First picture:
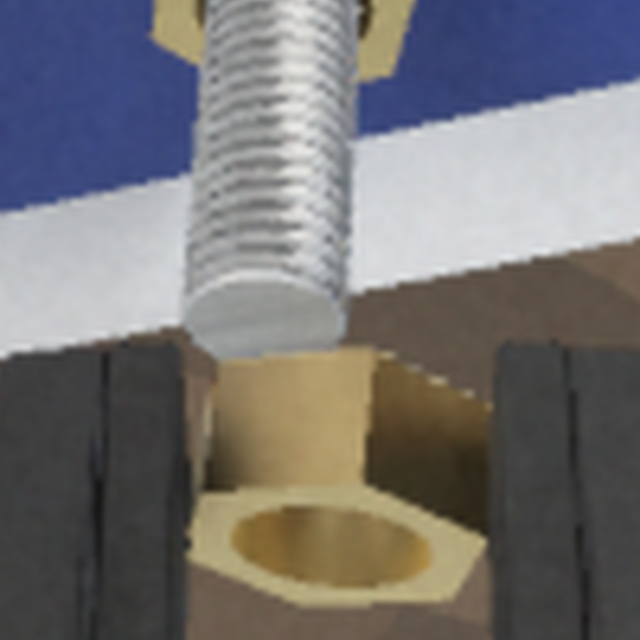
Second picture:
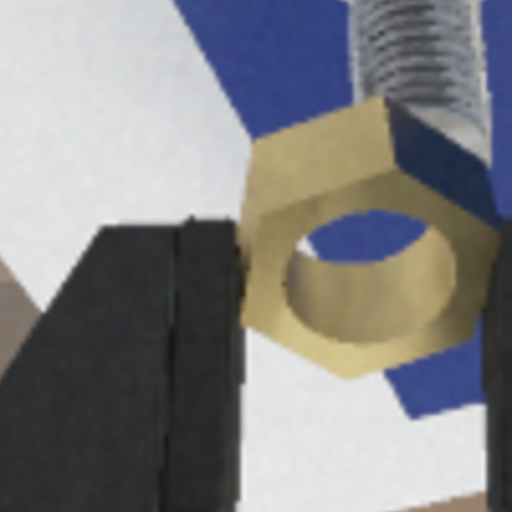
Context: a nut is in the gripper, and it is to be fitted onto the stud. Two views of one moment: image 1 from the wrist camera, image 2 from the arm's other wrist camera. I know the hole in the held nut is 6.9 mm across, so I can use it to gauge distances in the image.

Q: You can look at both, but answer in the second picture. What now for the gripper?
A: Swing the nut's back end 4 deg left and 7 deg to the far side, pivoting on its leading end. Move the nut 2.9 mm right and 0.9 mm to the far side. Then push it straight on.
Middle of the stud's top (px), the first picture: x=263, y=324
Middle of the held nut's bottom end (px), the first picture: x=345, y=414
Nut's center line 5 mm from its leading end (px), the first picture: x=331, y=545
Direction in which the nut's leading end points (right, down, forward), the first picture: [0.10, -0.90, 0.42]
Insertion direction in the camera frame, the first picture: [0.03, -0.84, 0.54]
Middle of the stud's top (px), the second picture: x=425, y=158
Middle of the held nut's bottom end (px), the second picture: x=357, y=200
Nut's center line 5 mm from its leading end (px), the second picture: x=369, y=278
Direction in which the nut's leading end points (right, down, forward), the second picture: [-0.10, -0.66, 0.74]
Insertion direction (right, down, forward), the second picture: [-0.03, -0.76, 0.65]
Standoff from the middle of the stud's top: 3.2 mm
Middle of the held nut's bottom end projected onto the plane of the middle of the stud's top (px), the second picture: x=355, y=147
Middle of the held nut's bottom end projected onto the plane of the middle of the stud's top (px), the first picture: x=348, y=340
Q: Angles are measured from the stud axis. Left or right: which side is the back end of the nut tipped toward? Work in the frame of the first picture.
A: Left
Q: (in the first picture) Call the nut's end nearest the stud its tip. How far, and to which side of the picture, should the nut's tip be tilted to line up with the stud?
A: 3° to the left
